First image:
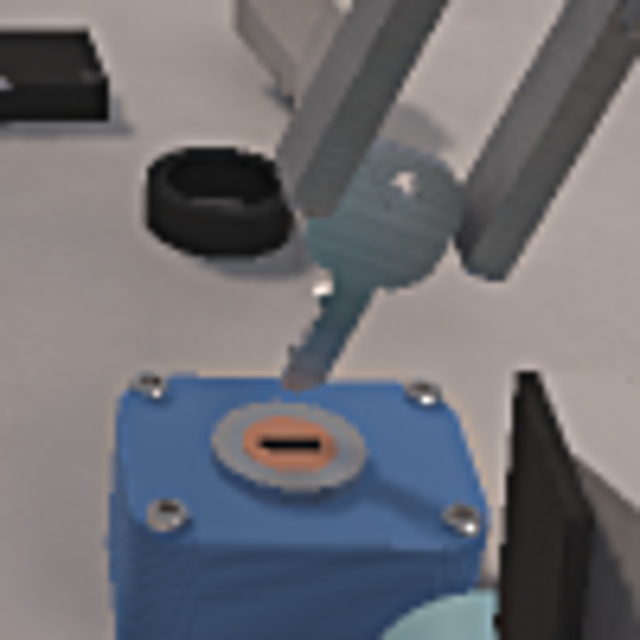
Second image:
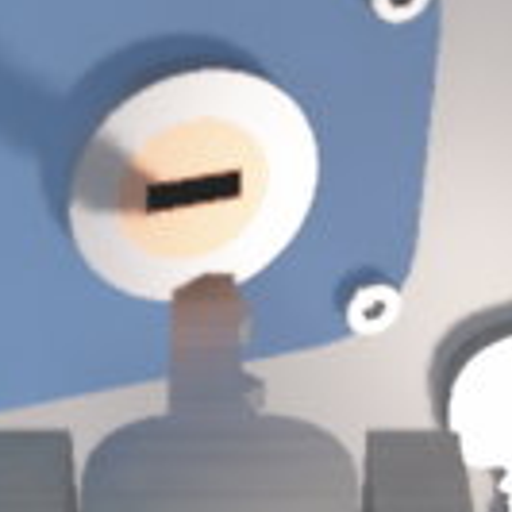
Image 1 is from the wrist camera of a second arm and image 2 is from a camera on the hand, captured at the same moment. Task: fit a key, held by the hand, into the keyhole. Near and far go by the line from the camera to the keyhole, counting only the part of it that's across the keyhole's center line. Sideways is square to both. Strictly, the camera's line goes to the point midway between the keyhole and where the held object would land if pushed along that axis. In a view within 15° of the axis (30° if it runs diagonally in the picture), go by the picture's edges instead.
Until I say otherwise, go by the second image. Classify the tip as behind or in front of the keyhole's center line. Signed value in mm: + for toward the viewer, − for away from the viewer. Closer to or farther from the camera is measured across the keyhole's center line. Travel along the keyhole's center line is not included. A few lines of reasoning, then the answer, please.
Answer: The second image: tip at [221, 283], keyhole at [194, 191]
The first image: tip at [288, 385], keyhole at [289, 444]
Let g be the gap along the axis, d the offset away from the second image's camera, and s the offset to the right in the second image
s ≈ -2.4 mm
In the second image it looks 8.3 mm out along the axis: 0.59 g + 0.81 d + 0.01 s = 8.3
In the first image it looks 8.9 mm out along the axis: 0.83 g + 0.44 d - 0.34 s = 8.9
Solving: g = 7.0 mm, d = 5.2 mm
Answer: -5.2
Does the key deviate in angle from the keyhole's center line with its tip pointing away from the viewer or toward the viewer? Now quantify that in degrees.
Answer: away, 9 degrees
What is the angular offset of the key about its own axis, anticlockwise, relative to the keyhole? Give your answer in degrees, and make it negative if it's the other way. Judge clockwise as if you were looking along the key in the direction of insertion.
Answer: 1
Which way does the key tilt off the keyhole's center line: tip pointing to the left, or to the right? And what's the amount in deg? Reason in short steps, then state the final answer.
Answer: Tip at [221, 283]
30 mm back along its center line: [219, 499]
If it were straight, that would be at [343, 488]
The difference has a component of 110.2 px to the left
At about 12.53 px/mm, that's 110.2 / 12.53 = 8.8 mm
Its tail end leans asin(8.8 / 30) = 17° that way, so its tip points to the right
Answer: right, 17 degrees
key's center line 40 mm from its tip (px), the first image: [406, 173]
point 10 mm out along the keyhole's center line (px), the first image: [297, 389]
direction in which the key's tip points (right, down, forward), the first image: [-0.42, 0.74, 0.52]
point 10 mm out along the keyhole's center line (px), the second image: [230, 248]
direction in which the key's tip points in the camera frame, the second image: [0.00, -0.68, 0.73]
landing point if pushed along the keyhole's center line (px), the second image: [197, 243]
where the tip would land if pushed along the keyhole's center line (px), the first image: [283, 423]
